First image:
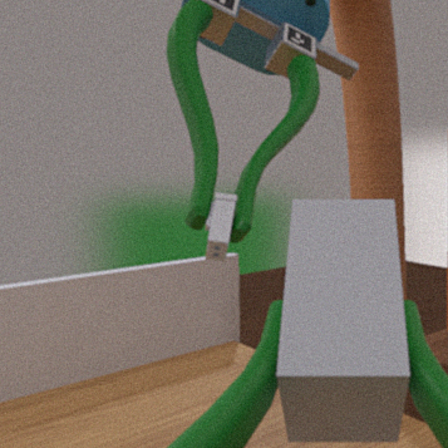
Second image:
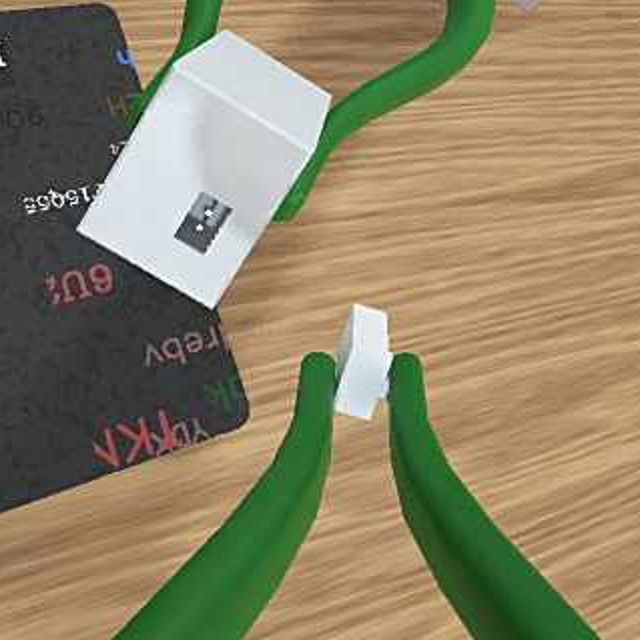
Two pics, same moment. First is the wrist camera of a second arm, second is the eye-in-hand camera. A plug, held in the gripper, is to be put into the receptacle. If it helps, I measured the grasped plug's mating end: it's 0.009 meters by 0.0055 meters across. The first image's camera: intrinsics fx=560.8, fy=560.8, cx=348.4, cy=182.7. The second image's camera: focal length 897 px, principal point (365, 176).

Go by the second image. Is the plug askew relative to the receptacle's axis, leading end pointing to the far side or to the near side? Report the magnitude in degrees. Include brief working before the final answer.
If it were straight, the plug would be seen about 26° from end-on
It's seen about 26° from end-on
Its tail end leans 26 - 26 = 0°
Answer: 0°
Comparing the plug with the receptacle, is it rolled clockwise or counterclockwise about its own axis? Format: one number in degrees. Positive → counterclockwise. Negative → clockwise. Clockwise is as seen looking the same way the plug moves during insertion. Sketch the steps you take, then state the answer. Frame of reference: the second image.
Across its leading end, its midline runs from (345, 326) to (377, 336)
Matched to the receptacle, that would run from (347, 323) to (375, 339)
So it's rolled about 14° counterclockwise
Answer: 14
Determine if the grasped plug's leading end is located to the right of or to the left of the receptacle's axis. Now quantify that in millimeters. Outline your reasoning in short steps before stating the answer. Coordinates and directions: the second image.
Leading end at (361, 331), receptacle at (202, 223)
Gap along the axis ≈ 0.2 mm
Pushed straight in, it lands at (361, 330)
Its miss has a component of 182.8 px right
Scale that way ≈ 6.22 px/mm
Offset = 182.8 / 6.22 = 29.4 mm
Answer: right, 29.4 mm
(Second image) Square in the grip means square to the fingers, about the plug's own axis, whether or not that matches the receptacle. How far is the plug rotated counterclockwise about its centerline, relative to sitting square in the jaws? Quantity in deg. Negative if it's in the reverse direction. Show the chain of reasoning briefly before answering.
Across its leading end, its midline runs from (345, 326) to (377, 336)
Square in the fingers, that would run from (344, 331) to (378, 331)
So it's rolled about 18° clockwise
Answer: -18
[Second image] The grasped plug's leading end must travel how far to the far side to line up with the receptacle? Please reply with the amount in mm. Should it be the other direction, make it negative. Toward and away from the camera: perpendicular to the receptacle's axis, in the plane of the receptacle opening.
-10.5
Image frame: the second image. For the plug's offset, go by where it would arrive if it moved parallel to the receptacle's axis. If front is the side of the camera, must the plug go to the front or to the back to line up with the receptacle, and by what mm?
To the front, 10.5 mm.
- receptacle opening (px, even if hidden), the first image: (329, 247)
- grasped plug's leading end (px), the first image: (216, 251)
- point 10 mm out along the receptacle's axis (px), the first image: (329, 220)
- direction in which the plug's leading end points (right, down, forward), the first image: [0.03, 0.70, -0.71]
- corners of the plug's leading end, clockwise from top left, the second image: (354, 302), (386, 312), (369, 359), (337, 350)
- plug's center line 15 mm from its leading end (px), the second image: (361, 376)
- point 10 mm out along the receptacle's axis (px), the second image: (189, 245)
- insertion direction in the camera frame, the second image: [0.02, -0.27, 0.96]
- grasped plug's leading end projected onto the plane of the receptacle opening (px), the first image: (216, 252)
